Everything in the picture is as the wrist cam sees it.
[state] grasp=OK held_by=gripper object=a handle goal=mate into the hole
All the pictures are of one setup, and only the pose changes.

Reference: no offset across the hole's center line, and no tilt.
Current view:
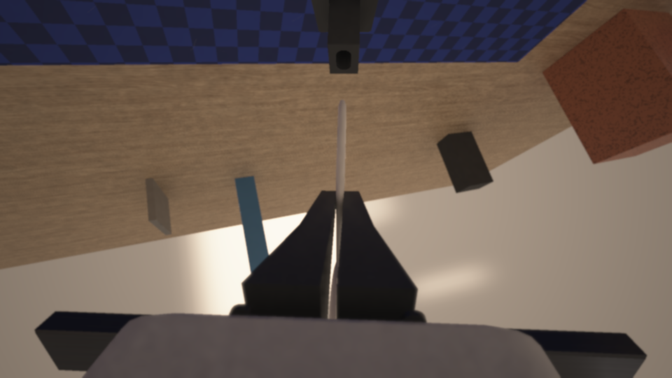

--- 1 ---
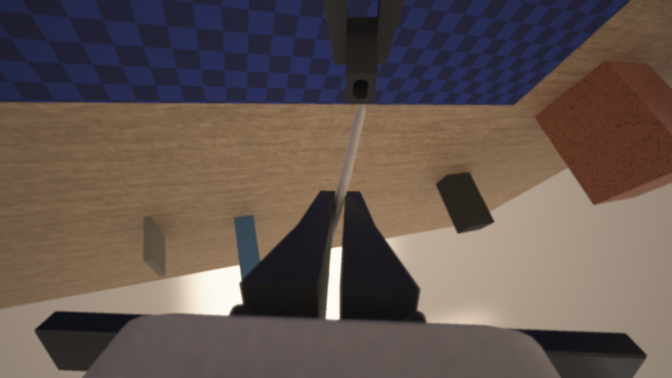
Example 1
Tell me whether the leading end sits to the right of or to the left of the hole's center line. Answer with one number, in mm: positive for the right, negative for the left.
0
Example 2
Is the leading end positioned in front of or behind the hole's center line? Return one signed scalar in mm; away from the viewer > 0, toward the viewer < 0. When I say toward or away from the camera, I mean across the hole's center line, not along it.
0
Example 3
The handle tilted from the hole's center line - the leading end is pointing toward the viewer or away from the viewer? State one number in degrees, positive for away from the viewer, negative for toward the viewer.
-3
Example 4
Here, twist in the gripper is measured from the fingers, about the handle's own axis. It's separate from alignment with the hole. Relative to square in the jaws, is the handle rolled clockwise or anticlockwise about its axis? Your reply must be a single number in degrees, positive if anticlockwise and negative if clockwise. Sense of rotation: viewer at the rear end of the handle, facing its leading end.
-14
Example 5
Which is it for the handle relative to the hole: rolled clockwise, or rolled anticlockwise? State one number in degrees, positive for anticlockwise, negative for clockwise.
-15
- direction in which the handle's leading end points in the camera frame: [0.22, -0.92, 0.34]
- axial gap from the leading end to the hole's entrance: 12 mm

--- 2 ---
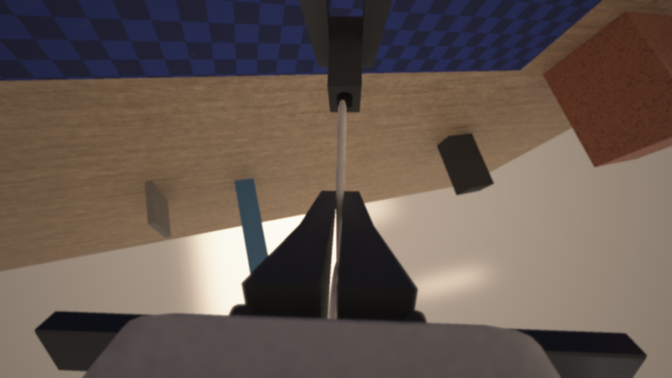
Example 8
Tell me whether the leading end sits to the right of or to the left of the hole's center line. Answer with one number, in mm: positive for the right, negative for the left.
-1
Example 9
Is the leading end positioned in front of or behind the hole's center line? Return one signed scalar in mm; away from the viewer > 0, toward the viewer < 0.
2
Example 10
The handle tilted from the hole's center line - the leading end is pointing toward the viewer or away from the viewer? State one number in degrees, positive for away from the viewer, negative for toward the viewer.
0
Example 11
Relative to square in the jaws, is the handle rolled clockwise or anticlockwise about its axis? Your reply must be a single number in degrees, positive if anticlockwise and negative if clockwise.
0
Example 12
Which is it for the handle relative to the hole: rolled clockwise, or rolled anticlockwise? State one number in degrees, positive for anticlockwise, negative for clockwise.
0
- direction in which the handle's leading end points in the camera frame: [0.03, -0.96, 0.28]
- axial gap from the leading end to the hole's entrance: 0 mm

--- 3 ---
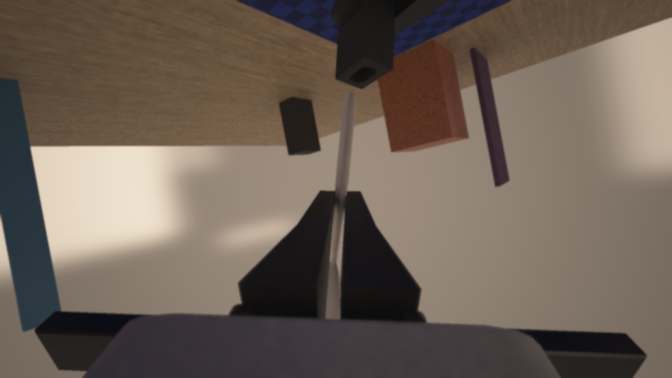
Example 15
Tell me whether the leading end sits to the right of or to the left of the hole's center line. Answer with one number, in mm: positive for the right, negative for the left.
-5
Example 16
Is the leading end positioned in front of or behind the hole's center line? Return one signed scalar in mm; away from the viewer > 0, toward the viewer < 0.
0
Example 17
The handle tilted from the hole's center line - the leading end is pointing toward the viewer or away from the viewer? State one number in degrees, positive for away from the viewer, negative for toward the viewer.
-11
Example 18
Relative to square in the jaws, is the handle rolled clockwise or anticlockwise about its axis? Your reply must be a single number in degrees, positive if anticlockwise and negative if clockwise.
-19
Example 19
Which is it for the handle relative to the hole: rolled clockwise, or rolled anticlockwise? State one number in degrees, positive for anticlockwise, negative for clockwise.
15
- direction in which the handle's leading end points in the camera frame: [0.10, -0.99, -0.04]
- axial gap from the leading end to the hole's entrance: 9 mm

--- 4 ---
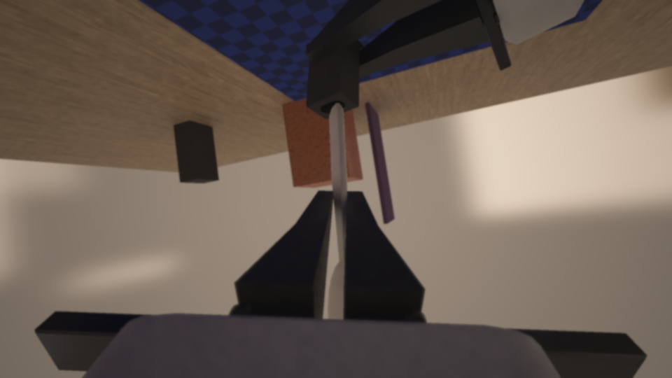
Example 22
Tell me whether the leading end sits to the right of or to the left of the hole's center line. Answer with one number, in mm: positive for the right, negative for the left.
2
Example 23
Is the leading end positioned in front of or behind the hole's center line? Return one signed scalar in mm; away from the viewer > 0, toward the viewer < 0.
-1
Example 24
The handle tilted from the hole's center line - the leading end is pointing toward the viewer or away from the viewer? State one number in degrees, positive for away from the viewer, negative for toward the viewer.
4
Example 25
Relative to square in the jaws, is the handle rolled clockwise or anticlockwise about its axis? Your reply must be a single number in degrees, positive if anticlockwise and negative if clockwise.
-31
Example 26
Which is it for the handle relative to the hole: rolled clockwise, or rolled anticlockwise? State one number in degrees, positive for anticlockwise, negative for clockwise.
22
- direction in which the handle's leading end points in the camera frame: [-0.04, -0.94, 0.35]
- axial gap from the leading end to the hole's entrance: 0 mm

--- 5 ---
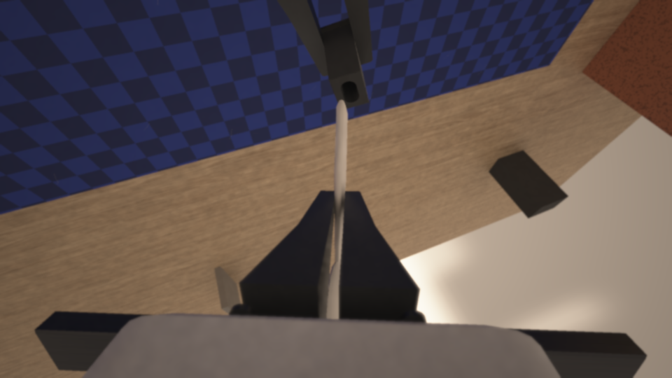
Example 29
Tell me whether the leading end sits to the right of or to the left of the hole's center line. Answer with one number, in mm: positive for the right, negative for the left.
-5
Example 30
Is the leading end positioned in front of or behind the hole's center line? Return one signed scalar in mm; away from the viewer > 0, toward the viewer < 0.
0
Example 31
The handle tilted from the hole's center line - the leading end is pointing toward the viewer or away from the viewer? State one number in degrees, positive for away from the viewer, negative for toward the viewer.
-11
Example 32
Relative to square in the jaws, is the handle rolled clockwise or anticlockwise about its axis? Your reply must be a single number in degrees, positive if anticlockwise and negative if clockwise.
13
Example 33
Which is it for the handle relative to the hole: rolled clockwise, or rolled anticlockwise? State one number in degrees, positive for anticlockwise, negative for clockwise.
-1
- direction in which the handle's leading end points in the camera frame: [0.03, -0.96, 0.28]
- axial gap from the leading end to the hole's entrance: 6 mm
